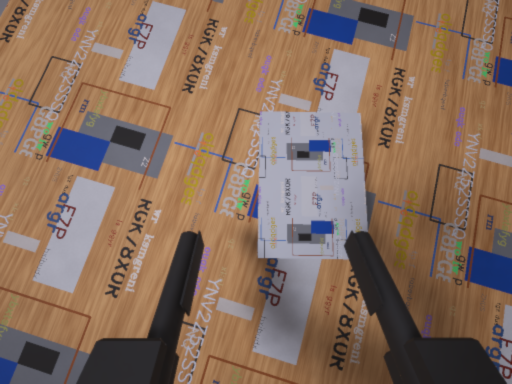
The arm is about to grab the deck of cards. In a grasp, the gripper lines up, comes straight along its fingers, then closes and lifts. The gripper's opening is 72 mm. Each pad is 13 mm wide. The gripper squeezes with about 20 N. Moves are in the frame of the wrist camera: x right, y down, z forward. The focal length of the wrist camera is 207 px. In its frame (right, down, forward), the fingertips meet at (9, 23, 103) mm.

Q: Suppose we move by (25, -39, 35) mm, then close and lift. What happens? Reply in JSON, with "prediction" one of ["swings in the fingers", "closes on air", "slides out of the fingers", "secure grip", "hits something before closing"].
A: {"prediction": "secure grip"}

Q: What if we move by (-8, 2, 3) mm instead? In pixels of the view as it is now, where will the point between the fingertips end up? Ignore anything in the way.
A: (258, 240)

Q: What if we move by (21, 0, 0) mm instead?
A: (316, 238)

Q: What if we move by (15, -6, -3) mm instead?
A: (305, 227)

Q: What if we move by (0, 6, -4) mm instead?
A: (275, 253)

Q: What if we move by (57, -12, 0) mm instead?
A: (389, 213)

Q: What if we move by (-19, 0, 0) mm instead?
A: (236, 238)
